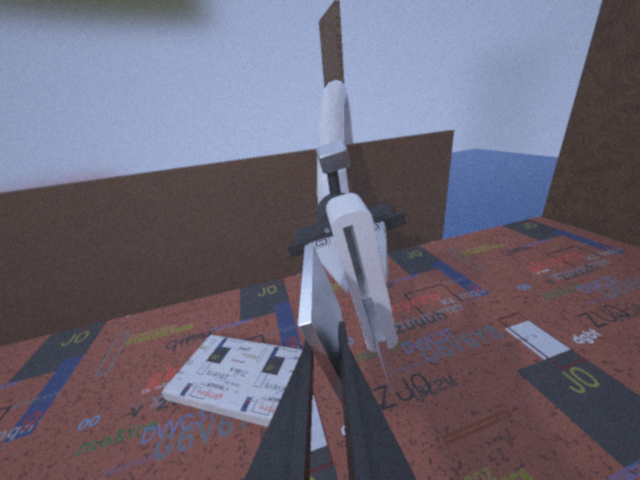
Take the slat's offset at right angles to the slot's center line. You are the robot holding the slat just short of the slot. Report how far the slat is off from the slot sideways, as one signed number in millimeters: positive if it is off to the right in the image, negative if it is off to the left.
-21.5 mm
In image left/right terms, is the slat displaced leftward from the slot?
Yes
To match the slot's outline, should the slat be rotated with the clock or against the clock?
with
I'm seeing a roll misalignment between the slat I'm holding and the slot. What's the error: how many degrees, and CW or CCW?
3° CCW
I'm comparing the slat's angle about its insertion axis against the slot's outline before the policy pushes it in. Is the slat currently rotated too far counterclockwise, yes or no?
Yes.
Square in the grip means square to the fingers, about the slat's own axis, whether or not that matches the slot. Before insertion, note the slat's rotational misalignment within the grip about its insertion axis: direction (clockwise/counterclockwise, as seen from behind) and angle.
Counterclockwise, 18°
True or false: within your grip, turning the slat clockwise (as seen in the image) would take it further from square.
False
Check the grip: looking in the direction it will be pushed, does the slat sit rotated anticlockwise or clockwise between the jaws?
It sits rotated anticlockwise between the jaws.
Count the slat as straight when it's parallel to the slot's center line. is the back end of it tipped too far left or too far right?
left
